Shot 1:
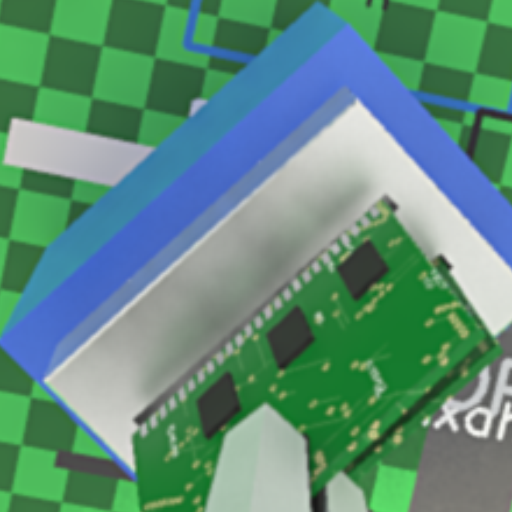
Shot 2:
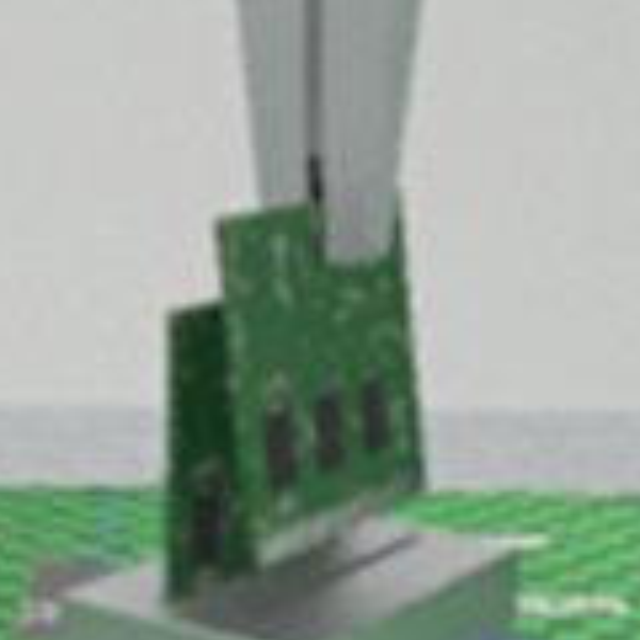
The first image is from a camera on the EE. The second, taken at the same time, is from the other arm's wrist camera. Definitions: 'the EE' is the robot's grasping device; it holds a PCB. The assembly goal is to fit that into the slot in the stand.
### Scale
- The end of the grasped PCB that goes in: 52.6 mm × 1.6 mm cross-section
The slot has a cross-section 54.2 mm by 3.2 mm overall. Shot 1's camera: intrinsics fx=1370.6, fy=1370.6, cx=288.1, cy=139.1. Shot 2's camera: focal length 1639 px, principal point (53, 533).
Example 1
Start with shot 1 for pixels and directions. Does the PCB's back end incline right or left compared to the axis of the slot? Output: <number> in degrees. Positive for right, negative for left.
6

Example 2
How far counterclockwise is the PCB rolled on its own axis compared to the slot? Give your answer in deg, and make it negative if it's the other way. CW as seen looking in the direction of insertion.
2

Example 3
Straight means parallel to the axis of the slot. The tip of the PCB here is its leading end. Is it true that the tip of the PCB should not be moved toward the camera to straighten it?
Yes

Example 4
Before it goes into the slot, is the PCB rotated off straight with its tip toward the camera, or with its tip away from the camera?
It's rotated with its tip toward the camera.

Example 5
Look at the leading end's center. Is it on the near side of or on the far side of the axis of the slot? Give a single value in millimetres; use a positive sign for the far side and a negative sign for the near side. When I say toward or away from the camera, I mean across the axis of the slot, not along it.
-2

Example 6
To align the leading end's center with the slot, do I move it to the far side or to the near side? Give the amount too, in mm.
far side, 2 mm

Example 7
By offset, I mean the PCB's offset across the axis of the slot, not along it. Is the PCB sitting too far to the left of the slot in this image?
Yes

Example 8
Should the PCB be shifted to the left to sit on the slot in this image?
No
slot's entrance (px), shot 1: (264, 314)
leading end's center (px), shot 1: (258, 321)
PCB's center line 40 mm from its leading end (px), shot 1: (303, 445)
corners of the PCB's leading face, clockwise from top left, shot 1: (134, 432), (377, 201), (384, 208), (141, 438)
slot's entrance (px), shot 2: (334, 575)
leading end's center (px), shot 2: (346, 527)
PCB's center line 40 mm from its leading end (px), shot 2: (320, 267)
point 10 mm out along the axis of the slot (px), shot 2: (336, 514)
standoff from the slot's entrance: 8 mm
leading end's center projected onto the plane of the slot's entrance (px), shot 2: (344, 578)
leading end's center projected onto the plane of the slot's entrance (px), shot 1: (257, 306)

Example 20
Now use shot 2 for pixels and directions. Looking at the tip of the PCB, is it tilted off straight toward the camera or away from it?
Toward
